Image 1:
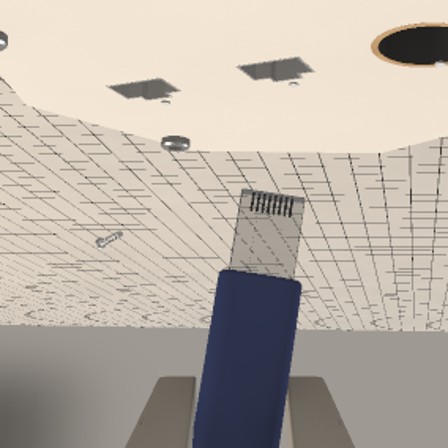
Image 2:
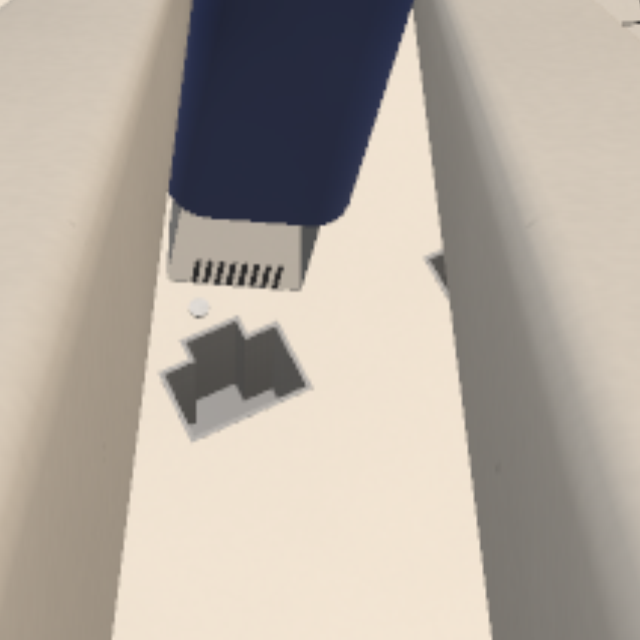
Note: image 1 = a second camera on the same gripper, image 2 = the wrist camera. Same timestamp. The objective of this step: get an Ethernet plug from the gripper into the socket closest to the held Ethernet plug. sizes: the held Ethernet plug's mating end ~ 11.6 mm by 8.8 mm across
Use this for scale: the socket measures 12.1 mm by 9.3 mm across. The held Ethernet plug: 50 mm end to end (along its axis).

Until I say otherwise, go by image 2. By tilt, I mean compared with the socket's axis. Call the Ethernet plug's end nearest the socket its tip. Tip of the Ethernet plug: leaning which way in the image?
Left

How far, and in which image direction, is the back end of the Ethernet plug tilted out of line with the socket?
7° to the right

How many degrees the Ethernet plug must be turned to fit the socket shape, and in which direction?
26° counterclockwise

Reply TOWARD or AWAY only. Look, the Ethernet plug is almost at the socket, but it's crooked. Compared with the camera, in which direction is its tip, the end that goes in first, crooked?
TOWARD

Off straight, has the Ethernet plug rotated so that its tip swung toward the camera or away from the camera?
Toward the camera

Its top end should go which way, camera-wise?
Toward the camera.

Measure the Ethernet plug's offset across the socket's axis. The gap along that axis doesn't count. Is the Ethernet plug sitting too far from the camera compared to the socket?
Yes
